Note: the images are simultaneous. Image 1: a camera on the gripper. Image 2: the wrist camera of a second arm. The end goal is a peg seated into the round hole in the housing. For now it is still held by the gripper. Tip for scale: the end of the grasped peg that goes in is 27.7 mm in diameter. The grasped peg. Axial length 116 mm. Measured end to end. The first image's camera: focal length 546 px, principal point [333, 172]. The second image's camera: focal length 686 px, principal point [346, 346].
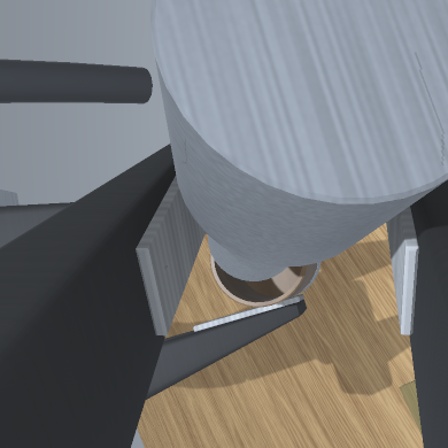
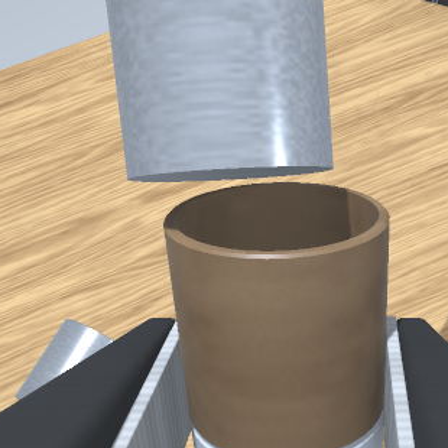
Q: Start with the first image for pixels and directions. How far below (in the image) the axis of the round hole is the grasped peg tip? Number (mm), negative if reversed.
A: -6.2
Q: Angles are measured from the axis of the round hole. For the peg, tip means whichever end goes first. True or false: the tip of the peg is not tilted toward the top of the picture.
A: True
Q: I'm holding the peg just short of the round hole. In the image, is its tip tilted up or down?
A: Down
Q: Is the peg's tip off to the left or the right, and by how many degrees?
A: The left, 16°
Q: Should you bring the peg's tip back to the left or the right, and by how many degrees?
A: The right, 16°
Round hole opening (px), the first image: [258, 255]
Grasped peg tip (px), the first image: [254, 235]
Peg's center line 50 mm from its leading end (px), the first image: [273, 191]
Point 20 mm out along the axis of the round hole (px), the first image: [243, 255]
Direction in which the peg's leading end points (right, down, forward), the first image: [-0.22, 0.30, 0.93]
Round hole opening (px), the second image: [277, 213]
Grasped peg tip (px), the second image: [232, 174]
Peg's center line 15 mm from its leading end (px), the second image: [222, 58]
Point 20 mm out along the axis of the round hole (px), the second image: [269, 58]
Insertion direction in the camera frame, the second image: [0.00, 0.87, 0.49]
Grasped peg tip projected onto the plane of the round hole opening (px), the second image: [235, 210]
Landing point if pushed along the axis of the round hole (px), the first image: [257, 235]
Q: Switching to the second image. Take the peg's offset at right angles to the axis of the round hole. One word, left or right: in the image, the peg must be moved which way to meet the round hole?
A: right
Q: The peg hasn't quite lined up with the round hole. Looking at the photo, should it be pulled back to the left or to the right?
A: It should be pulled back to the right.
